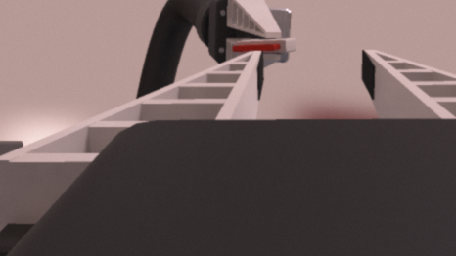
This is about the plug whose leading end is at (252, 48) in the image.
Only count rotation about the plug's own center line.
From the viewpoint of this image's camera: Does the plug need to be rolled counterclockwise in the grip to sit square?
no
